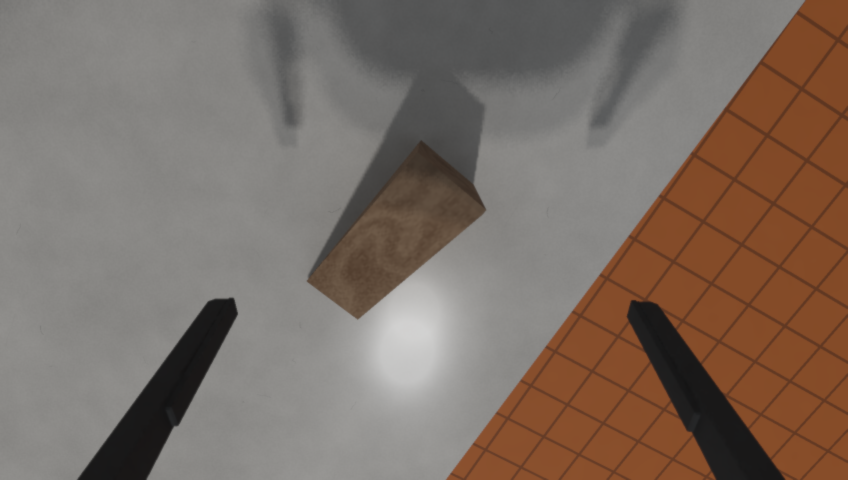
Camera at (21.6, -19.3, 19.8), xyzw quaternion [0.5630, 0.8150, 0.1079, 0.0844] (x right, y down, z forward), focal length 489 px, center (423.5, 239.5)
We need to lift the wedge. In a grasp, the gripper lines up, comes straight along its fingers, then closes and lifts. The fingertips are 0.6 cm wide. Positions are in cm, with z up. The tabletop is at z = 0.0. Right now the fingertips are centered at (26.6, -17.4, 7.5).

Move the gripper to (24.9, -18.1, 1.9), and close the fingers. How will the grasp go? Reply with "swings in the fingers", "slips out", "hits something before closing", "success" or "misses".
success

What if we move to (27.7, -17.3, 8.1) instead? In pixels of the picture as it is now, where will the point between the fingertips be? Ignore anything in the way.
(421, 353)

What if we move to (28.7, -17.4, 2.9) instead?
(411, 305)

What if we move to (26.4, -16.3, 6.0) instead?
(469, 291)

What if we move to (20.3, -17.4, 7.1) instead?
(522, 77)

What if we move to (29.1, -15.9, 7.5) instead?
(449, 399)

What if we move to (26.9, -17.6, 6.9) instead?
(423, 305)
